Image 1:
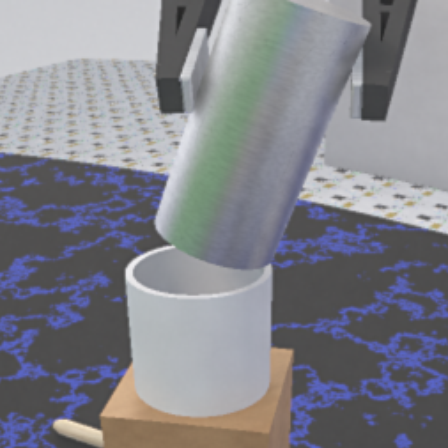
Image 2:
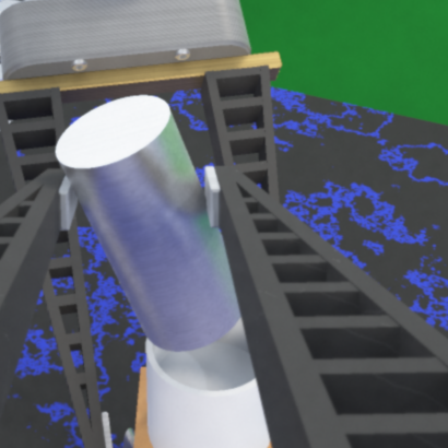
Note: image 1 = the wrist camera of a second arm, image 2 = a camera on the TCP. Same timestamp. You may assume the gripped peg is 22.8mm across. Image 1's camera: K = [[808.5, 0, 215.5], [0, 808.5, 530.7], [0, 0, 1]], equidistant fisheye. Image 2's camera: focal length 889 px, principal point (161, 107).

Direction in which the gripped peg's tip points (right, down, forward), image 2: [0.34, 0.82, 0.46]

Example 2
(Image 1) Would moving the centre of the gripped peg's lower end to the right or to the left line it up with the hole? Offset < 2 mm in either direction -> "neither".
Left
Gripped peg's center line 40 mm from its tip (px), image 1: (290, 36)
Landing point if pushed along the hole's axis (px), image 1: (215, 274)
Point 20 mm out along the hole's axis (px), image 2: (213, 272)
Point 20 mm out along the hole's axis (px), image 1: (195, 169)
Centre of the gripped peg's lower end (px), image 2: (194, 310)

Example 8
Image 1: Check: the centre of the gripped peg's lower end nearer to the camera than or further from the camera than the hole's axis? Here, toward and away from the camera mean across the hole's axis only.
Nearer
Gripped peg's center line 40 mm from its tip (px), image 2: (125, 159)
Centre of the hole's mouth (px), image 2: (211, 344)
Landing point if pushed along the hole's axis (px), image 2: (193, 336)
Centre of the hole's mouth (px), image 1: (198, 268)

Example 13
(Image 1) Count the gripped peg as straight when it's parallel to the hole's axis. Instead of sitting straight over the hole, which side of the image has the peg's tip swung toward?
Left

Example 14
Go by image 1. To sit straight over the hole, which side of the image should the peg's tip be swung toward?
Right
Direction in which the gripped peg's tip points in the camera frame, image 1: [-0.31, 0.66, 0.68]
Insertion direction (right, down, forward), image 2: [0.01, 0.86, 0.51]

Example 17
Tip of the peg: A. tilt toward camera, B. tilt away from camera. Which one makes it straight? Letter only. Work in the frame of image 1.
A

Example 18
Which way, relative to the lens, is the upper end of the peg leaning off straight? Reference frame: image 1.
Toward the lens
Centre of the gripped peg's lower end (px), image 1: (214, 237)

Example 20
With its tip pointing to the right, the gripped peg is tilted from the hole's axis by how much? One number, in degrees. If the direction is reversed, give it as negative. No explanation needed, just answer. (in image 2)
+20

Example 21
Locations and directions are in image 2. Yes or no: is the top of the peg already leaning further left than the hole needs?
yes

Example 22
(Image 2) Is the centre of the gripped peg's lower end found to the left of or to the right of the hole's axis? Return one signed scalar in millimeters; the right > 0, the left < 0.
-3.9

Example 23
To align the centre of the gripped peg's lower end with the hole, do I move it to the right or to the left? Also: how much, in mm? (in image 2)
Right, 3.9 mm
